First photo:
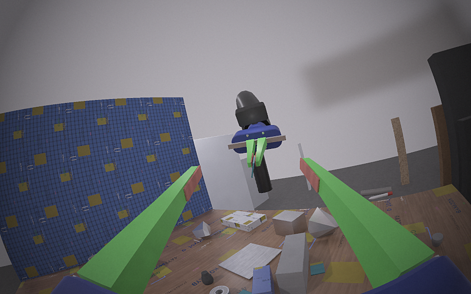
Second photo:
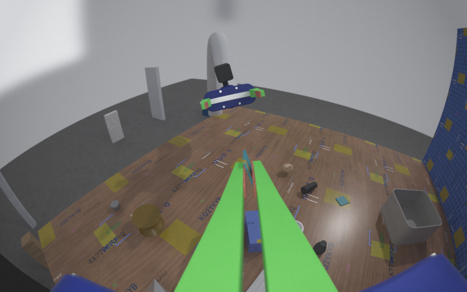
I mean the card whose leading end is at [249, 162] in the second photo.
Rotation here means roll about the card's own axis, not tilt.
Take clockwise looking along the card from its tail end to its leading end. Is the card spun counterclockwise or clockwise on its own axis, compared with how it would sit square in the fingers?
counterclockwise
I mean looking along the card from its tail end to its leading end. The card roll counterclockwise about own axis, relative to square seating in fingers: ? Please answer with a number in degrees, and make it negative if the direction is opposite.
16
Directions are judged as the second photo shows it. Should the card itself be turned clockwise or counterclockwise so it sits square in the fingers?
clockwise
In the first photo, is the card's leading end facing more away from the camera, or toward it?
toward
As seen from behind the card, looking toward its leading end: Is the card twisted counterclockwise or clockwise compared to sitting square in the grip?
counterclockwise
